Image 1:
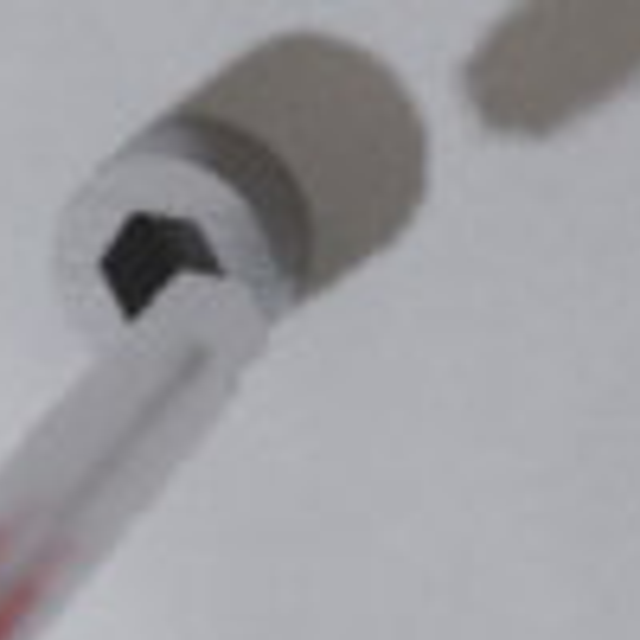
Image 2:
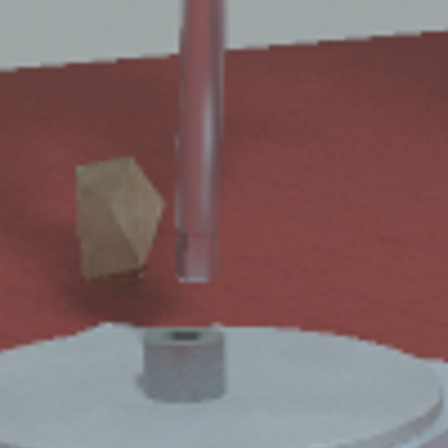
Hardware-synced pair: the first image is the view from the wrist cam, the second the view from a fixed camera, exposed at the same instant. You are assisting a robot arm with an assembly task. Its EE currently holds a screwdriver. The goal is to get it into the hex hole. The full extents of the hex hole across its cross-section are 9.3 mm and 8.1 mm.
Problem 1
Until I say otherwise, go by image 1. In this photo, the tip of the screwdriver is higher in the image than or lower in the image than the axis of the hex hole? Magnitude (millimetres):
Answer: lower, 0.5 mm
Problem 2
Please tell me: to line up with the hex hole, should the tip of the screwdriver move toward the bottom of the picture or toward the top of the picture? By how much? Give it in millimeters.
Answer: up, 0.5 mm
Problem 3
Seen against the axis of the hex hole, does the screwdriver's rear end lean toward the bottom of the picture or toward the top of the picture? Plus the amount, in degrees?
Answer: down, 5 degrees
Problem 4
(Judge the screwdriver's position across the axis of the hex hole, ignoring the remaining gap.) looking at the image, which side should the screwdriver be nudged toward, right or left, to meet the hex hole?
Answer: left
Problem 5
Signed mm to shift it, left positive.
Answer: 6.1 mm
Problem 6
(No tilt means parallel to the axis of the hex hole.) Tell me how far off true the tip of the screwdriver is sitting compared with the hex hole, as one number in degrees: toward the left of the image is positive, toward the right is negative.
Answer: -4°
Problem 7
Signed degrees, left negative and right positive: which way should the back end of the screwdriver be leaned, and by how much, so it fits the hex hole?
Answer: +4°
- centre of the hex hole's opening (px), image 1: (163, 274)
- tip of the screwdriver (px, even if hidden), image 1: (213, 326)
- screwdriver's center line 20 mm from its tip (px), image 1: (112, 443)
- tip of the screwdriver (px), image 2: (197, 277)
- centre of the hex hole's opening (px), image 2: (183, 335)
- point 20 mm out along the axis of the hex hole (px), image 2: (181, 232)
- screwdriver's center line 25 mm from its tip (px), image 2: (200, 150)
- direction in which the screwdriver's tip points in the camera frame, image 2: [-0.02, 0.95, 0.31]
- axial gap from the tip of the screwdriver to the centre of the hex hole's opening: 10.1 mm
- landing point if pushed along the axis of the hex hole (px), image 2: (198, 328)
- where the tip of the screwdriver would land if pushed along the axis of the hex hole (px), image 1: (250, 284)
